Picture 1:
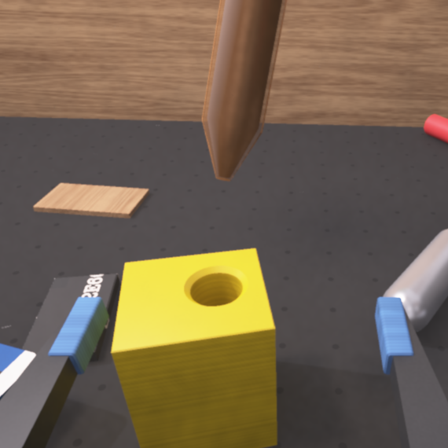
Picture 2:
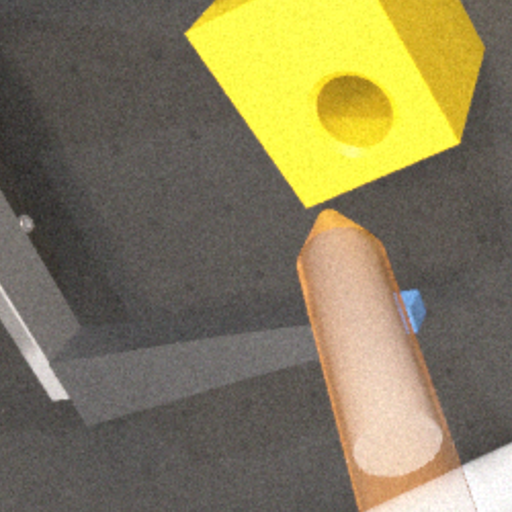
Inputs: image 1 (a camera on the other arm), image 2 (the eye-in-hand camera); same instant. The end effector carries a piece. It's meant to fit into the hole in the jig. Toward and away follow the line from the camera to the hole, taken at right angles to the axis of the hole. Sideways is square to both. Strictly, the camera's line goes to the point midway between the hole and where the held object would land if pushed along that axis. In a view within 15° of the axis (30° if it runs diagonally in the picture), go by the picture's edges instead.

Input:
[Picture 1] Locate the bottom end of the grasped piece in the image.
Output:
(223, 179)
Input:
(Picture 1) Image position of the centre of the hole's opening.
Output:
(216, 284)
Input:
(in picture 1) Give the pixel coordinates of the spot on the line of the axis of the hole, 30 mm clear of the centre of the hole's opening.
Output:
(207, 207)
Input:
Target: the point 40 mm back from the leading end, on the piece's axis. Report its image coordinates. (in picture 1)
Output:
(248, 33)
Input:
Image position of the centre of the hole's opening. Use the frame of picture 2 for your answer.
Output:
(353, 115)
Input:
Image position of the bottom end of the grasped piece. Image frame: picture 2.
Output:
(328, 218)
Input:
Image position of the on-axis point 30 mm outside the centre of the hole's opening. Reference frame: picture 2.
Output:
(324, 176)
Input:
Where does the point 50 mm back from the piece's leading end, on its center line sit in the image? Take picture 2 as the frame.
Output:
(379, 384)
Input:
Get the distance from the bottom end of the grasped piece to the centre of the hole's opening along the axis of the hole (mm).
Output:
38.9 mm
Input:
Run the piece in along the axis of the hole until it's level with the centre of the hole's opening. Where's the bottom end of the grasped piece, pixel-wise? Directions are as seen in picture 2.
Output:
(364, 135)
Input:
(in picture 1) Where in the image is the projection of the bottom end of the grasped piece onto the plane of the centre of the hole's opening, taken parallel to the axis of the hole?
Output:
(232, 283)
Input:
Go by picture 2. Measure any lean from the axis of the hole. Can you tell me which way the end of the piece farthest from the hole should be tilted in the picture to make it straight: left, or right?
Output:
Left
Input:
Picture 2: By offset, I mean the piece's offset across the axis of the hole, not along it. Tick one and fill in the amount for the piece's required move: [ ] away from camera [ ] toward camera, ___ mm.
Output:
Toward camera, 3.3 mm
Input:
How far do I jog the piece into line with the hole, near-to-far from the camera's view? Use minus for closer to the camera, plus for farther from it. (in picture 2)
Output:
-3.3 mm
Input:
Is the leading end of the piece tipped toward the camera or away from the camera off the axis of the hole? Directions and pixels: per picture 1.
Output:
toward
